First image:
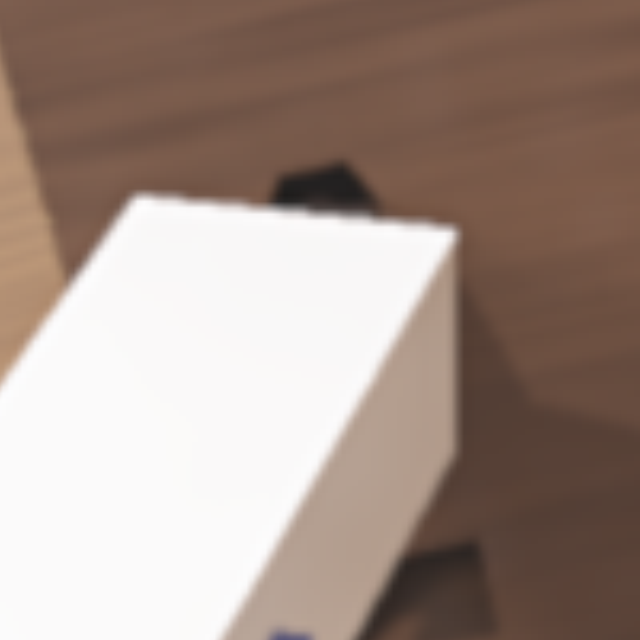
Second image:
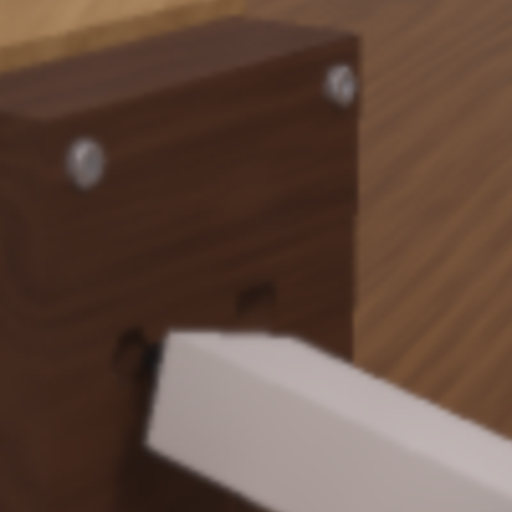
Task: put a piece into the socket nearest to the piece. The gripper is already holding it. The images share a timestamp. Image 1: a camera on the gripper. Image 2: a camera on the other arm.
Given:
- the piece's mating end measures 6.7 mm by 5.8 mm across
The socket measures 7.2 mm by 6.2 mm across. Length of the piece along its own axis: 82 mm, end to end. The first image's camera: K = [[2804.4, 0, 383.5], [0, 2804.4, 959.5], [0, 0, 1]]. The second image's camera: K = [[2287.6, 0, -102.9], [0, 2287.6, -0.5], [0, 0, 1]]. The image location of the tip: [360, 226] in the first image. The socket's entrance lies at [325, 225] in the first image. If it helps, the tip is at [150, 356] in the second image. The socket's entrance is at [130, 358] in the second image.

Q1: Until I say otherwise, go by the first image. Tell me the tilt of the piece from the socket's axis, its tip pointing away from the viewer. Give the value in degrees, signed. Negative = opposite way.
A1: -3

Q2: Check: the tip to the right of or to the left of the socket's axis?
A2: Right

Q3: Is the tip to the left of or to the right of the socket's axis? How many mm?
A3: 2 mm right

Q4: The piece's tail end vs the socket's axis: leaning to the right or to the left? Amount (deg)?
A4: 17° left

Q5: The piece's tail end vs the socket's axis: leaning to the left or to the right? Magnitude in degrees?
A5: 17° left

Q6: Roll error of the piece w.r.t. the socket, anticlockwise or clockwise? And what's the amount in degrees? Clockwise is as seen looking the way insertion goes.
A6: 12° clockwise
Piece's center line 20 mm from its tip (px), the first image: [252, 400]
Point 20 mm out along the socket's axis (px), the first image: [337, 374]
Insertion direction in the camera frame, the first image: [-0.05, -0.57, 0.82]
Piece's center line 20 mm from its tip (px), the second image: [268, 414]
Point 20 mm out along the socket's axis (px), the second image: [289, 400]
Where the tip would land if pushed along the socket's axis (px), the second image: [141, 354]
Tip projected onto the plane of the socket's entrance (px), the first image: [359, 218]
